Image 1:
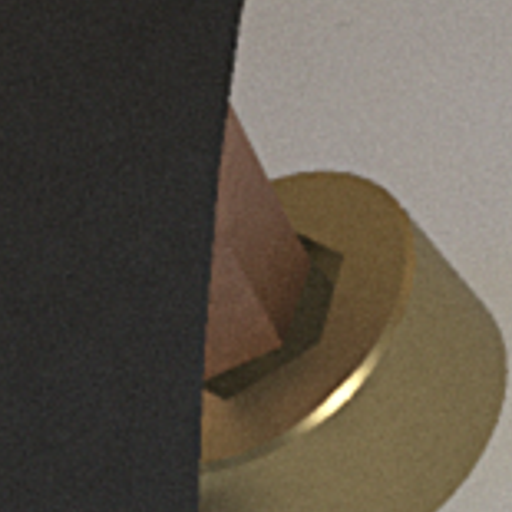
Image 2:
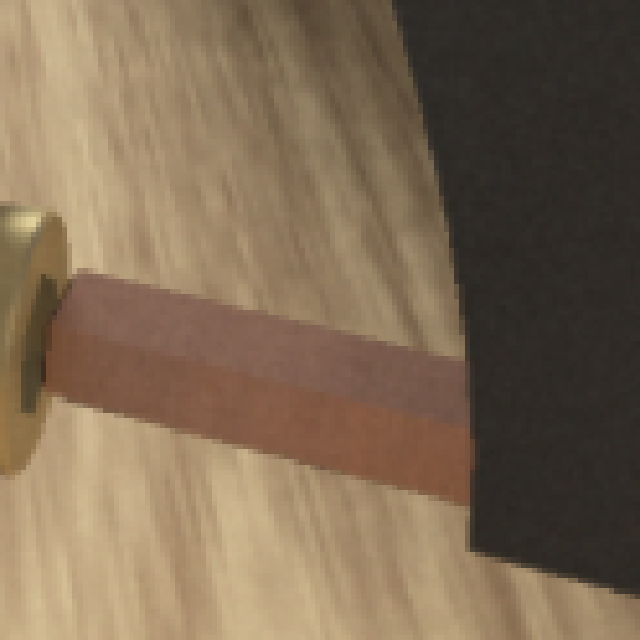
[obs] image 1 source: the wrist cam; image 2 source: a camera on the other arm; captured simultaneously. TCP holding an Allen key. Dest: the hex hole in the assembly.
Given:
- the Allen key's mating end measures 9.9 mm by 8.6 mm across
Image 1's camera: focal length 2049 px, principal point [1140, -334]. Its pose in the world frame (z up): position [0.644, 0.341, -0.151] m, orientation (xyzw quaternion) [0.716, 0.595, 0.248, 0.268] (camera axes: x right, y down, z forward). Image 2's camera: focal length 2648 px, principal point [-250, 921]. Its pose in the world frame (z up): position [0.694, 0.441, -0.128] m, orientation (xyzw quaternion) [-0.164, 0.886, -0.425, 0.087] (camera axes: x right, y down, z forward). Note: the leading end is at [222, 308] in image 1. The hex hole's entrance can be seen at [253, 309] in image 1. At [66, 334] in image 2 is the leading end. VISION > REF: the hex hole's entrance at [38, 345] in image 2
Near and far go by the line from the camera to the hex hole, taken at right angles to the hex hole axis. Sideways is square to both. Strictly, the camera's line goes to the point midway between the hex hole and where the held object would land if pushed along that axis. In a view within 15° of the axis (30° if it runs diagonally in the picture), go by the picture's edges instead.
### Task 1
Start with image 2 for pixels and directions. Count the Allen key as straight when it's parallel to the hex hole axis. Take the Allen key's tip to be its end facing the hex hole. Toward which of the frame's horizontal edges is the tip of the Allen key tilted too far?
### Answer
Toward the top edge

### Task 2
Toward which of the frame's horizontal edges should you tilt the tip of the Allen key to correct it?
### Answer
Toward the bottom edge

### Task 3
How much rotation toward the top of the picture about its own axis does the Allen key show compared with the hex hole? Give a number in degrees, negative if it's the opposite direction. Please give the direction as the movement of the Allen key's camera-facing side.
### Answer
2

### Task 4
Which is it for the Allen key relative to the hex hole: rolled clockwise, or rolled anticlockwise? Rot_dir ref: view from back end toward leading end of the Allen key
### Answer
Clockwise

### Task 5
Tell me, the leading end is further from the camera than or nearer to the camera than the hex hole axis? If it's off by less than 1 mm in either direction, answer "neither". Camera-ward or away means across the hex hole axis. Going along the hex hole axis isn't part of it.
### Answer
neither

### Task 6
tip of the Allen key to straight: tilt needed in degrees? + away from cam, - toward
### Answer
-11°

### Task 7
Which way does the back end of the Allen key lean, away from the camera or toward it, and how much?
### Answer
Toward the camera, 11 degrees.
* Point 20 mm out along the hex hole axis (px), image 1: [52, 106]
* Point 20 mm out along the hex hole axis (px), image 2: [324, 386]
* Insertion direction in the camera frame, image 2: [-0.94, -0.19, 0.27]
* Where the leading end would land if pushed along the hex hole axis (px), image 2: [41, 331]
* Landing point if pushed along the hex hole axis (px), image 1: [238, 324]

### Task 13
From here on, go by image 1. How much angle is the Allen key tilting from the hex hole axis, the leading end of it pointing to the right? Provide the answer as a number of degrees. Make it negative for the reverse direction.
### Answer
-8

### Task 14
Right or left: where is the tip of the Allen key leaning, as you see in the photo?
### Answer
left
